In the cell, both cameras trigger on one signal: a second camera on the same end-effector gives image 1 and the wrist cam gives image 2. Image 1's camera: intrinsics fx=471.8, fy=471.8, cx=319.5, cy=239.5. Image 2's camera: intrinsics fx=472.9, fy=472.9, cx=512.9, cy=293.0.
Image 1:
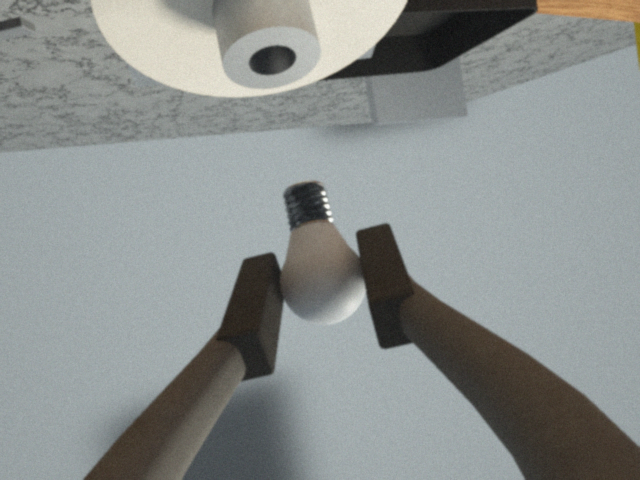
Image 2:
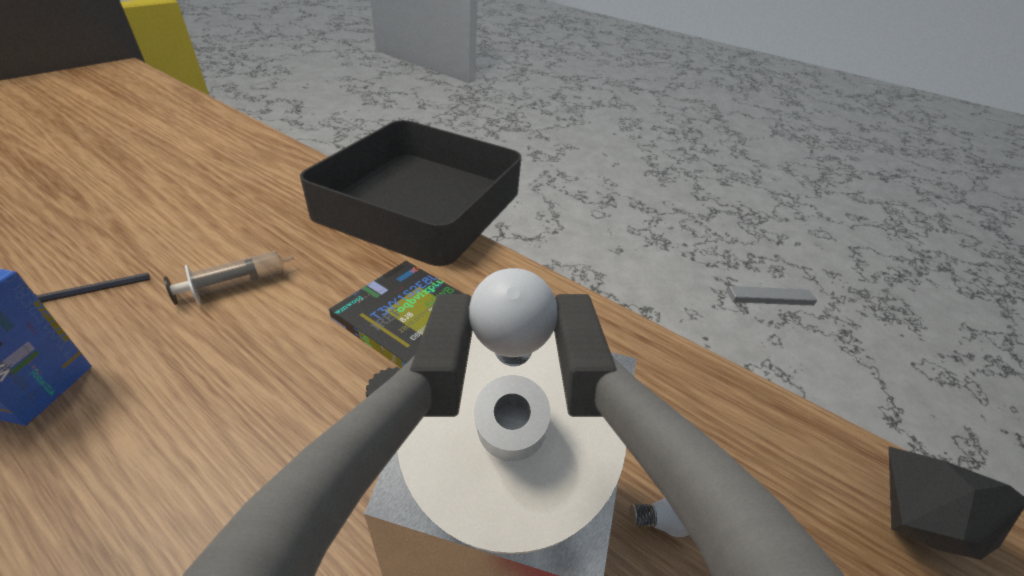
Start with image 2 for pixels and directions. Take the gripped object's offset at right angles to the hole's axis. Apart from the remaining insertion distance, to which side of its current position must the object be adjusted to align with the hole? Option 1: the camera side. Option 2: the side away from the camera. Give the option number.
1
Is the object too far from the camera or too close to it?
Too far from the camera, by 8.3 mm.
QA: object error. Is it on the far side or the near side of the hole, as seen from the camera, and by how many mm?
Far side, 8.3 mm
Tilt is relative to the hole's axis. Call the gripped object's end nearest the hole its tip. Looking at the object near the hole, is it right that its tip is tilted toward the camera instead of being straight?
No
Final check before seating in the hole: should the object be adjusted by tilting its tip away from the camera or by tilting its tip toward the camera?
It should be adjusted by tilting its tip 5° toward the camera.
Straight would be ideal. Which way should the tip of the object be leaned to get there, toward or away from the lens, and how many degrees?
Toward the lens, 5°
